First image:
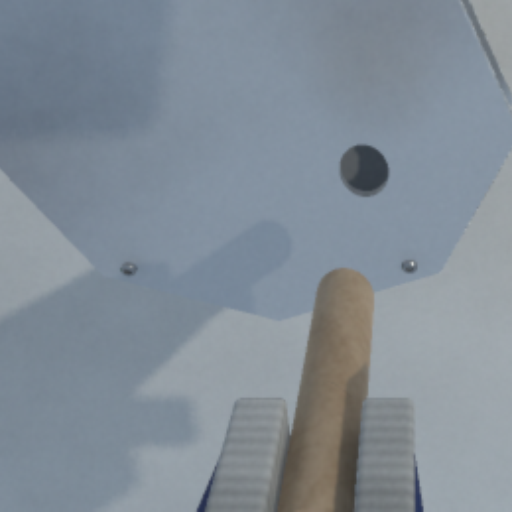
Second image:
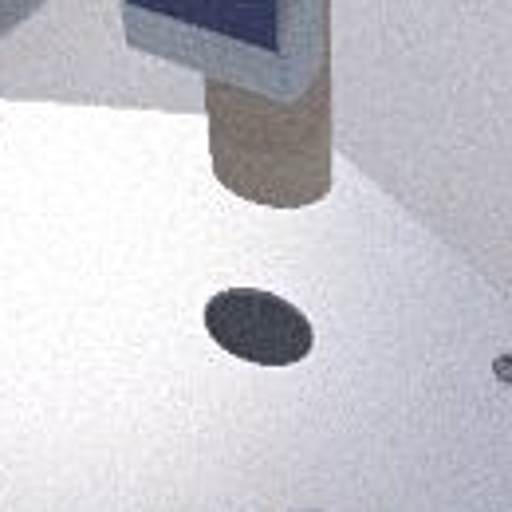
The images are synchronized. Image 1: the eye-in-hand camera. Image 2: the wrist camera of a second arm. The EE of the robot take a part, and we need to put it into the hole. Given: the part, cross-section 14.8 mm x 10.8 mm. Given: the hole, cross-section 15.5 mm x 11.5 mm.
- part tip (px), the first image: [345, 298]
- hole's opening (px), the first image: [364, 171]
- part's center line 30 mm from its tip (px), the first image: [324, 462]
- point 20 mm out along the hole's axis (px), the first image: [356, 236]
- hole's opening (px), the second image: [257, 325]
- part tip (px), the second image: [270, 170]
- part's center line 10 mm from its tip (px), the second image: [267, 110]
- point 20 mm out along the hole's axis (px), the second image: [261, 235]
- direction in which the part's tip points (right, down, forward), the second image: [0.14, 0.71, 0.69]
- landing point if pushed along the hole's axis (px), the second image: [262, 333]
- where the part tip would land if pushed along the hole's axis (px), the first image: [360, 175]

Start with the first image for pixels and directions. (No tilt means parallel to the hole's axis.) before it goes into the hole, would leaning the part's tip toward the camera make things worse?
no

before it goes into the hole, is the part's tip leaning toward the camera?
no

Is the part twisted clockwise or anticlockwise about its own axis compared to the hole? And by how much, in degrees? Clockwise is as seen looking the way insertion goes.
clockwise, 2°
